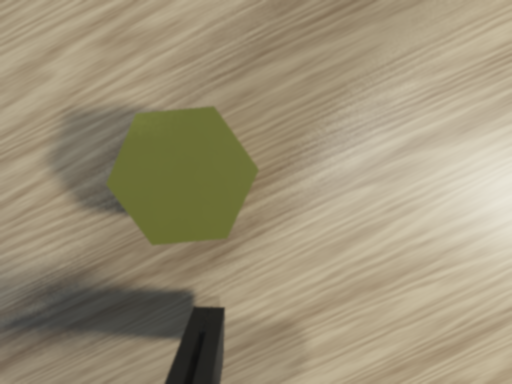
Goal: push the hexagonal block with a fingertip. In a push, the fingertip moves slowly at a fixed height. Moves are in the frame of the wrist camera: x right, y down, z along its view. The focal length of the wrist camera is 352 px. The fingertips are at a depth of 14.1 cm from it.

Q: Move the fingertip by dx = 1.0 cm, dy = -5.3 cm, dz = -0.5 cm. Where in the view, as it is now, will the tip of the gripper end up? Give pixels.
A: [233, 202]

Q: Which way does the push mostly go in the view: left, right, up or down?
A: up

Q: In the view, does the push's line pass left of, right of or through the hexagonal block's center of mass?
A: Right of it

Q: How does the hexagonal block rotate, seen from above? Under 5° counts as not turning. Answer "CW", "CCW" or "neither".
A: CCW
